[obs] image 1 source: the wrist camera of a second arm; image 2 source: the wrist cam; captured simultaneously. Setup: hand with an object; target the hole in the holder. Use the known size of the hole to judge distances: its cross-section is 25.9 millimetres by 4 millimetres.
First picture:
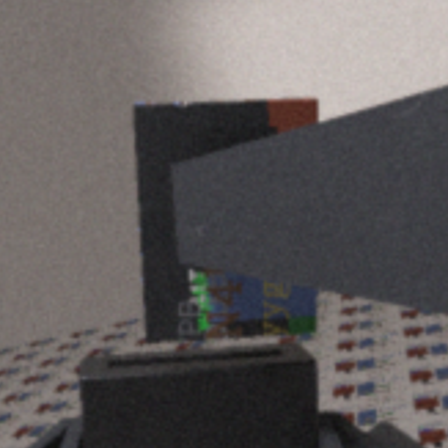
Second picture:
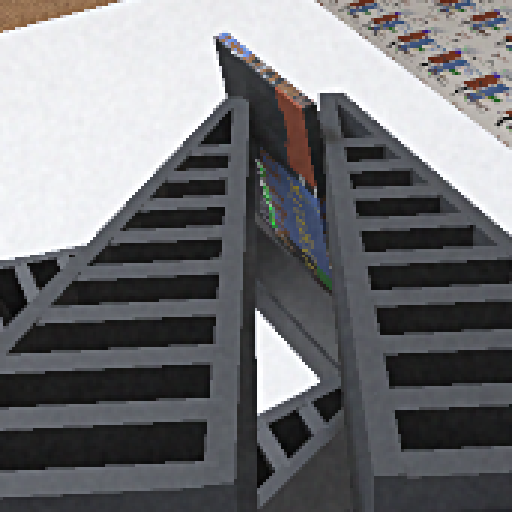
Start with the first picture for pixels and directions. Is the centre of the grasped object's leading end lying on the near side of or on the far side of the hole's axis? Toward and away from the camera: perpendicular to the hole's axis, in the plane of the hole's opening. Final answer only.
Near side

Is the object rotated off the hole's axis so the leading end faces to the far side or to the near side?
Far side

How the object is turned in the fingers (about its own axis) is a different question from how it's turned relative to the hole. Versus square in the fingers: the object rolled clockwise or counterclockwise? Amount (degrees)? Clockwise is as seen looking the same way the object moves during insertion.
30° counterclockwise
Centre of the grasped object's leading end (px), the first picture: (231, 336)
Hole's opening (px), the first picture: (195, 358)
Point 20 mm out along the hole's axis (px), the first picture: (189, 222)
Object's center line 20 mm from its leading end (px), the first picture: (228, 193)
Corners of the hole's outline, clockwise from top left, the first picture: (107, 361), (279, 349), (284, 355), (108, 367)
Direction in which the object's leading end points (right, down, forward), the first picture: [0.03, 0.95, 0.31]
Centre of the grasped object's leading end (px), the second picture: (295, 244)
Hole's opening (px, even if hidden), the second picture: (318, 233)
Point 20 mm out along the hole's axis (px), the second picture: (309, 128)
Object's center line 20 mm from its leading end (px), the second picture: (275, 138)
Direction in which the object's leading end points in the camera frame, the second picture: [0.15, 0.84, 0.51]
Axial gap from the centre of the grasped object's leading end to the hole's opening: 4 mm
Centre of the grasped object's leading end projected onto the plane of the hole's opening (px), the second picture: (297, 267)
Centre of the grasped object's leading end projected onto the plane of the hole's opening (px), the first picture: (232, 367)

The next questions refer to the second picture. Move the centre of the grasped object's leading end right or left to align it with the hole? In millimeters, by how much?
4 mm right

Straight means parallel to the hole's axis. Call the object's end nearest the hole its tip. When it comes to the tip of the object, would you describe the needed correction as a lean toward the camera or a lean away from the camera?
Toward
